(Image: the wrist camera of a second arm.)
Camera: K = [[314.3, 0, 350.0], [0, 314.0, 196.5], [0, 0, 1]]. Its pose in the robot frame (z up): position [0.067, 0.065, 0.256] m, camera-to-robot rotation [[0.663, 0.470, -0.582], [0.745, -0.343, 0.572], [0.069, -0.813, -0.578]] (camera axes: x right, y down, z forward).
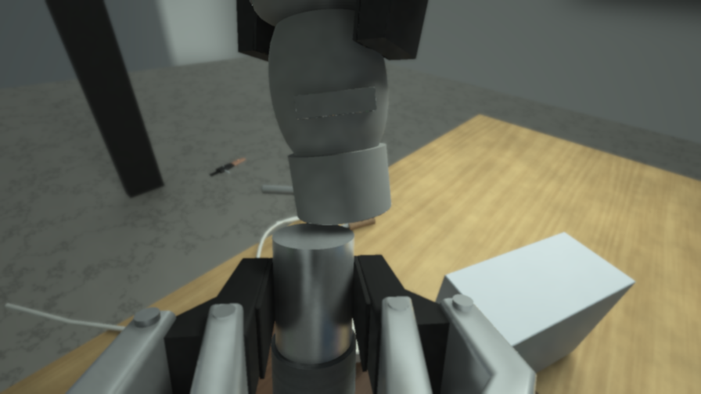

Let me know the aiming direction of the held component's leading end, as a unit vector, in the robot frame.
[0.39, -0.11, -0.91]
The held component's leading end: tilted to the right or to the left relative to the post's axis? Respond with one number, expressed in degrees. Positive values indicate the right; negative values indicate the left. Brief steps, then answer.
Leading end at [344, 209]
50 mm back along its center line: [325, 57]
If it were straight, that would be at [346, 57]
The difference has a component of 21.5 px to the left
At about 3.17 px/mm, that's 21.5 / 3.17 = 6.8 mm
Its back end leans asin(6.8 / 50) = 8° that way, so its leading end points to the right
Answer: 8
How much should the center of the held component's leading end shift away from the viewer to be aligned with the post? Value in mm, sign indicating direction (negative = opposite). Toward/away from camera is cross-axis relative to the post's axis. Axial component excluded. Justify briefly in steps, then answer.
Leading end at [344, 209], post at [313, 234]
Gap along the axis ≈ 3.8 mm
Pushed straight on, it lands at [344, 219]
Its miss has a component of 14.7 px away from the viewer
Scale that way ≈ 0.92 px/mm
Offset = 14.7 / 0.92 = 16.0 mm
Answer: -16.0
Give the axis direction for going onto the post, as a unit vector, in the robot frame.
[0.32, -0.23, -0.92]
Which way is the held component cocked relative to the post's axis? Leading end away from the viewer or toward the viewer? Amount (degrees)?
Away, 1 deg
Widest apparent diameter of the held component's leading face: 94 px
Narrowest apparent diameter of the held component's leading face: 26 px
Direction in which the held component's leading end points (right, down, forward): [0.11, 0.96, 0.24]
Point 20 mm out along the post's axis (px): [313, 168]
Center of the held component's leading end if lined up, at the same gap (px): [313, 222]
